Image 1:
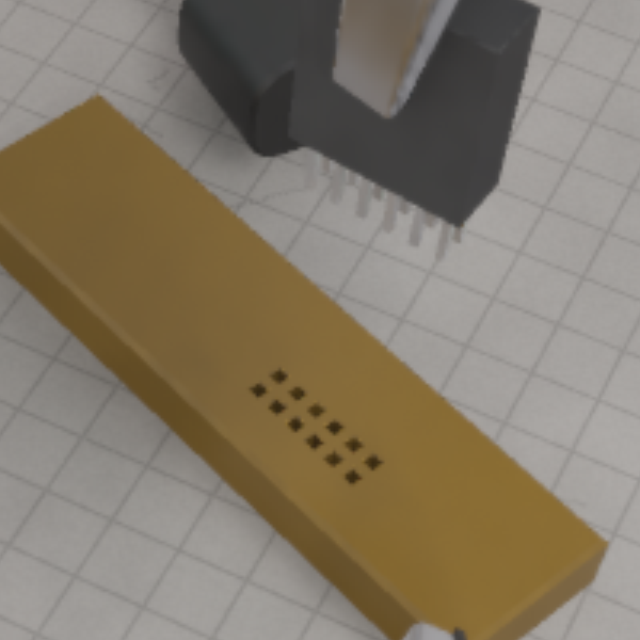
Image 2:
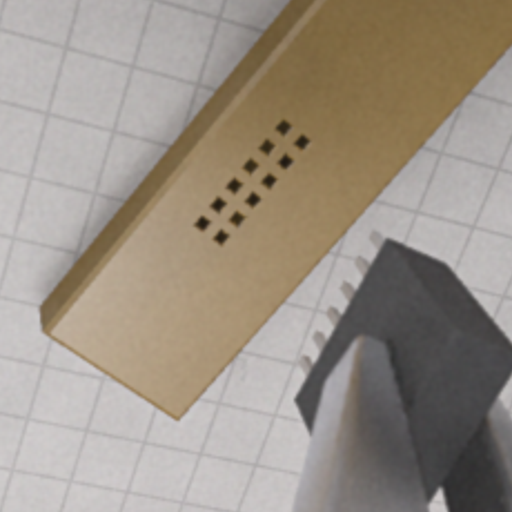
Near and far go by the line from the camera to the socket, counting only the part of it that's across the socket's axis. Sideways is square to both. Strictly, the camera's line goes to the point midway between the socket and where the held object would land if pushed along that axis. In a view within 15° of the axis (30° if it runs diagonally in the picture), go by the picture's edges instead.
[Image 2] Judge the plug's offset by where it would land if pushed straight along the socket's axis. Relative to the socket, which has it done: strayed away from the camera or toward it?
away
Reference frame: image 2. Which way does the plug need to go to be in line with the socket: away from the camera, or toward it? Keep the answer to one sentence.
It needs to go toward the camera.
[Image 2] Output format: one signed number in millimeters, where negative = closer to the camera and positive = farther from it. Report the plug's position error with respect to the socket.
6.4
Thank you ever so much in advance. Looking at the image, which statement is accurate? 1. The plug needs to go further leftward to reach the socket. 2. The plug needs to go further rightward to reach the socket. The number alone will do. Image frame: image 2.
1
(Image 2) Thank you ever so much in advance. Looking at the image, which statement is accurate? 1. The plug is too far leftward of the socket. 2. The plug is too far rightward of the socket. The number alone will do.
2
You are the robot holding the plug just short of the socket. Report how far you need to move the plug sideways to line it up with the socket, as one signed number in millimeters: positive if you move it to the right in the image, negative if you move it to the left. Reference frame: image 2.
-3.1 mm
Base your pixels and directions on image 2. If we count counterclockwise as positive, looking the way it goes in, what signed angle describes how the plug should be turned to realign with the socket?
-14°
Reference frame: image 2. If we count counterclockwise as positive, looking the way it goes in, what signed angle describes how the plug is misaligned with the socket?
14°
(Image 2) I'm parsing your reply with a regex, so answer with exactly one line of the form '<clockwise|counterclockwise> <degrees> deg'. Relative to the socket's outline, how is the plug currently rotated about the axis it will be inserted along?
counterclockwise 14 deg
